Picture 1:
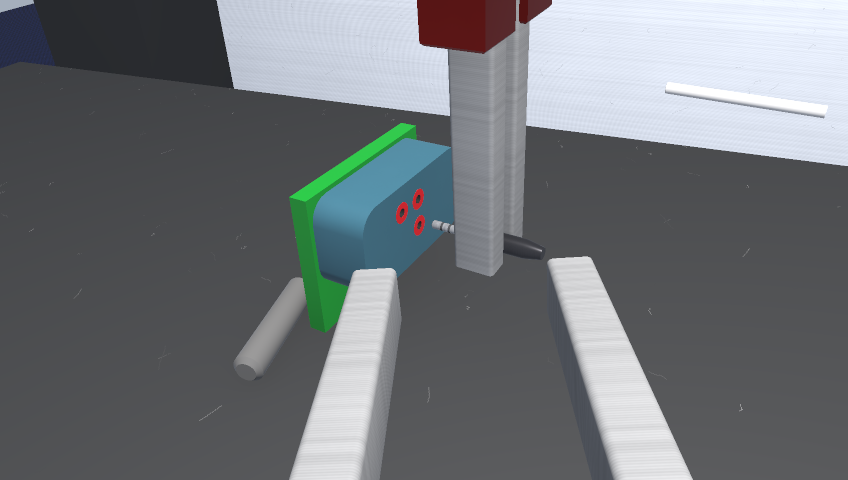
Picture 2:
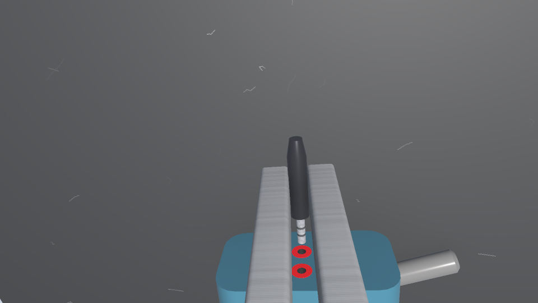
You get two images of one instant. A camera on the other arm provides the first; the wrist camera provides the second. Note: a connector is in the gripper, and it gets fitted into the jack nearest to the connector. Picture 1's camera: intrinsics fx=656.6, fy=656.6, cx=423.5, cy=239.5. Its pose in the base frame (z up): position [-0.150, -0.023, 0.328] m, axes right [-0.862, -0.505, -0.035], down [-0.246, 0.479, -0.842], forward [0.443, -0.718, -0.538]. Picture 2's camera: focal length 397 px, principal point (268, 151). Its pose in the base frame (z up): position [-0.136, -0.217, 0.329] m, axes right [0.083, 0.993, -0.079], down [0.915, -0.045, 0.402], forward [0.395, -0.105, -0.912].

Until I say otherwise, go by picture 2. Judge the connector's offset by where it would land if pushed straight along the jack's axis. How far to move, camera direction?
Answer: 3 mm away from the camera.
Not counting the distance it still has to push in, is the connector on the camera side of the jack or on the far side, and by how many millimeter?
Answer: On the camera side, 3 mm.
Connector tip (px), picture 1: (433, 223)
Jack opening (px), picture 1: (419, 225)
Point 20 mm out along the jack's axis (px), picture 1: (461, 237)
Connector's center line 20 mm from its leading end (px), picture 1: (476, 235)
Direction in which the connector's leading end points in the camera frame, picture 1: [-0.86, -0.25, 0.44]
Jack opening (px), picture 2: (301, 251)
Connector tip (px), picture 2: (301, 242)
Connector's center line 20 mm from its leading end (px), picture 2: (299, 202)
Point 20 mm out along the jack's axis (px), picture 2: (299, 213)
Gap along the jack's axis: 7 mm
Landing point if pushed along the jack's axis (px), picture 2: (302, 255)
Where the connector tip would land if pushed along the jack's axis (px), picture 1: (418, 220)
